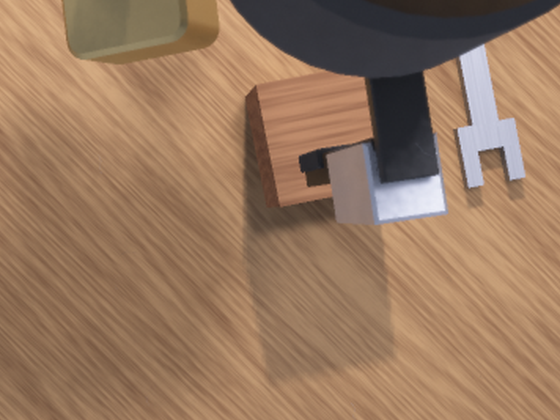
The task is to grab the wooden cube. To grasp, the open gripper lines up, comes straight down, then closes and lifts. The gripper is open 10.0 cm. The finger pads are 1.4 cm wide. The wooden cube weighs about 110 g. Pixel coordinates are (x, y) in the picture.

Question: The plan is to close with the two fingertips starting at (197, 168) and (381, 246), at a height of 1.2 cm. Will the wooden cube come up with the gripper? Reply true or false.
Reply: false
